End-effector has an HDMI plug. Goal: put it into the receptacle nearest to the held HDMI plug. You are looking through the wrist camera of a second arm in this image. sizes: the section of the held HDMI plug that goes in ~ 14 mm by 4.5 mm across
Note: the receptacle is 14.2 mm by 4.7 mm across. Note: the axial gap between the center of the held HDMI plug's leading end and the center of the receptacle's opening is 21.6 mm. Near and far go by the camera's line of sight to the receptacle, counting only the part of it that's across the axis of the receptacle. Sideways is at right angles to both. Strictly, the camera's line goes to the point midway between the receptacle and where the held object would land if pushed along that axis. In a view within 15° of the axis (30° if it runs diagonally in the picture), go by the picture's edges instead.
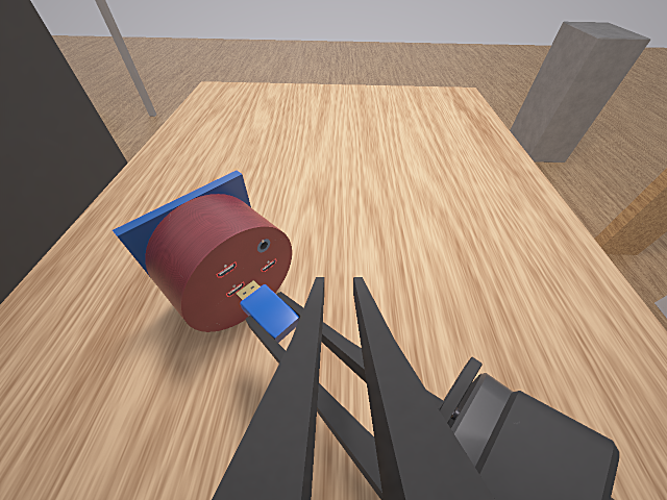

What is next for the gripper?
It's lined up and straight, so push it straight in.
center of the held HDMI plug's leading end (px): [245, 288]
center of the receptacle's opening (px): [227, 270]
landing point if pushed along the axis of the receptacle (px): [227, 270]
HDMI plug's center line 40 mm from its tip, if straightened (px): [284, 326]
